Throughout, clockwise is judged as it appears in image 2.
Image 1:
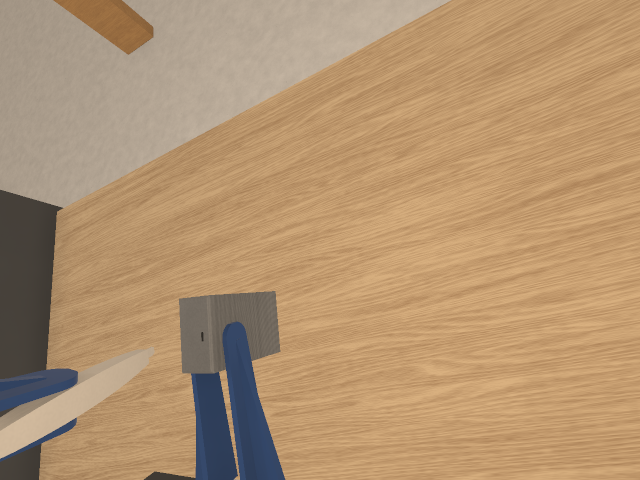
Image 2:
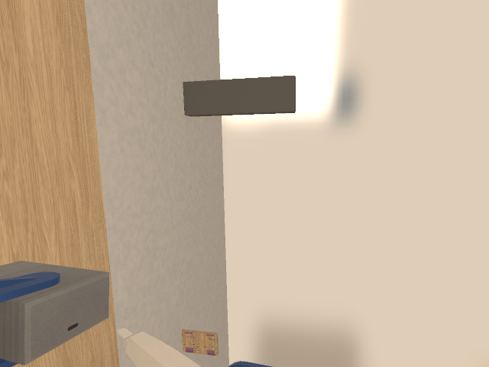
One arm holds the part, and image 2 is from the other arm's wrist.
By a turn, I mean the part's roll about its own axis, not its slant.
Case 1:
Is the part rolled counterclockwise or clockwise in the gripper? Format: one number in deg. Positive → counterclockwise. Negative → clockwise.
6
